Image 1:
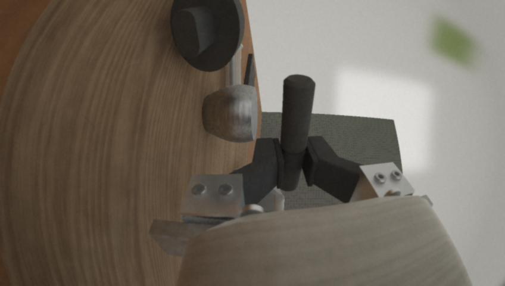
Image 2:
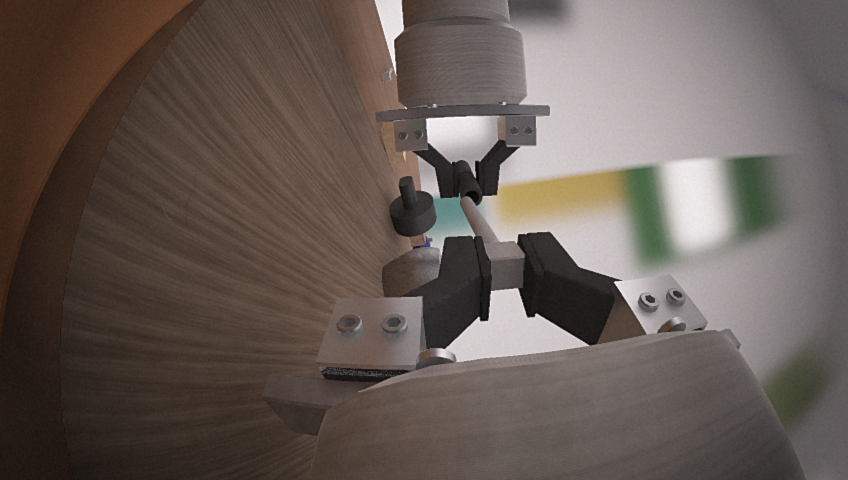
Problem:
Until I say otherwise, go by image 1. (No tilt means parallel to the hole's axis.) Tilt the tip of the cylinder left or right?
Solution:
Right

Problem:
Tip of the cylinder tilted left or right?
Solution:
Left

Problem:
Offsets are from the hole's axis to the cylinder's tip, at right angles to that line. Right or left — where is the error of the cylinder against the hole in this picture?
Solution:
Left

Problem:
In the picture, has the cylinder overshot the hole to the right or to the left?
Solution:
It has overshot to the left.

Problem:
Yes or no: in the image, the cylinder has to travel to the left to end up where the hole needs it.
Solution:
No

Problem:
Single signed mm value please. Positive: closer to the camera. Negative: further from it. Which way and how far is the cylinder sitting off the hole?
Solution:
2.5

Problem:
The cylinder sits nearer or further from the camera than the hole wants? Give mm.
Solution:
Nearer, 2.5 mm.

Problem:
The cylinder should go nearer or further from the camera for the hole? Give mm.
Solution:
Further, 2.5 mm.

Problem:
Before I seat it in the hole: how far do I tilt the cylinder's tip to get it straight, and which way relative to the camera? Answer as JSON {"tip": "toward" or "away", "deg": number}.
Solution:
{"tip": "toward", "deg": 6.4}
